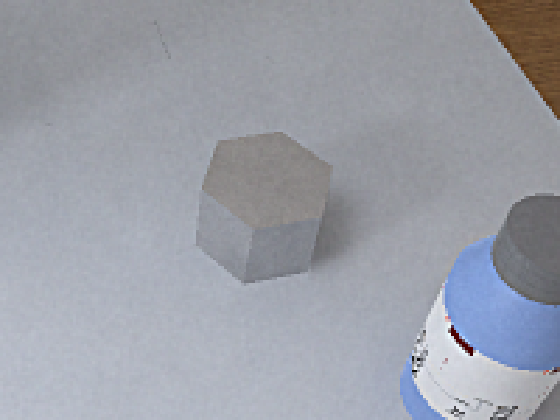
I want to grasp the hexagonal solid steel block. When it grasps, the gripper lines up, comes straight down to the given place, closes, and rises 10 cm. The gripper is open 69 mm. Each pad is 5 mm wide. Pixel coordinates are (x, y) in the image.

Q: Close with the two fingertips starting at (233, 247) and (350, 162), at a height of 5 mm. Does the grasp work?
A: No.
